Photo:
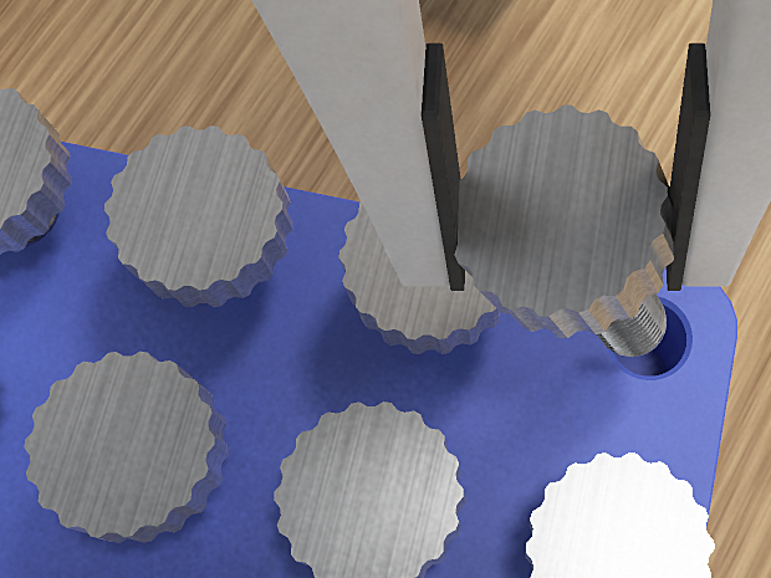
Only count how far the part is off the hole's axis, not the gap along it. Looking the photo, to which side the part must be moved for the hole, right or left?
Right
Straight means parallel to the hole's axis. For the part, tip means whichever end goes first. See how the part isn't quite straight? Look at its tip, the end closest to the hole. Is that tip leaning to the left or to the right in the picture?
Right
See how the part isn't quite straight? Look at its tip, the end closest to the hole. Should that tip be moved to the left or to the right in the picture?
Left
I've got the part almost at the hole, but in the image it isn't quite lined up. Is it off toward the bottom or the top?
bottom
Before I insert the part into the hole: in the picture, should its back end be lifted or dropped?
Dropped
